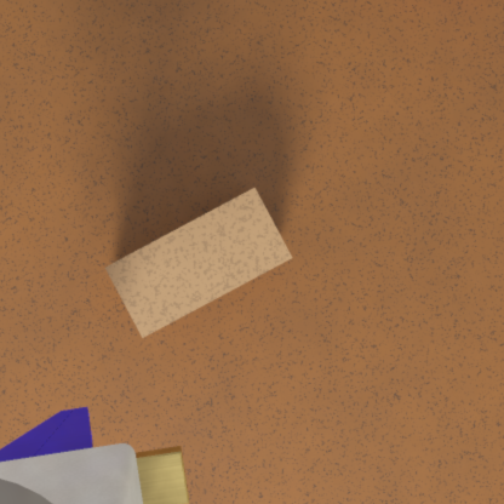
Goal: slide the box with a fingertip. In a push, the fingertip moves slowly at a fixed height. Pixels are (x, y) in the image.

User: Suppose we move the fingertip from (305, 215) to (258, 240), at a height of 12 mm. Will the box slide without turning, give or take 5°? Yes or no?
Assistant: Yes
